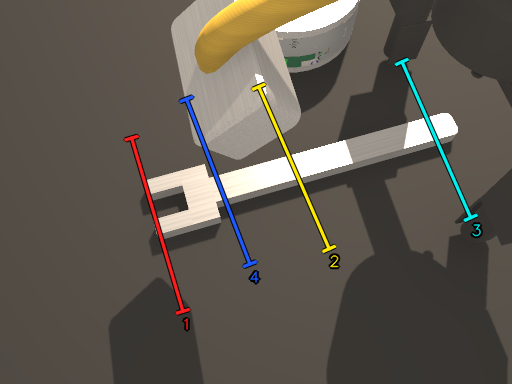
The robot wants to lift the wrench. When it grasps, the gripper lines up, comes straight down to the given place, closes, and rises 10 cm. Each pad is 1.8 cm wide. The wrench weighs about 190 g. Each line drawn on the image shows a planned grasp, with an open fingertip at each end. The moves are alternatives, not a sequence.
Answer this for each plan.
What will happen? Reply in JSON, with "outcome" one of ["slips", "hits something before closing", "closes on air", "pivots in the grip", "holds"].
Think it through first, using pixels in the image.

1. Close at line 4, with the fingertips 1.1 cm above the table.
Open fingertips: [186, 99] and [249, 264]
Way in: clear.
Between the pads: nothing. They close 0.3 cm short of it.
Answer: {"outcome": "closes on air"}

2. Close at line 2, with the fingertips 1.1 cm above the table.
Open fingertips: [258, 86] and [329, 248]
Way in: clear.
Between the pads: nothing. They close 0.3 cm short of it.
Answer: {"outcome": "closes on air"}
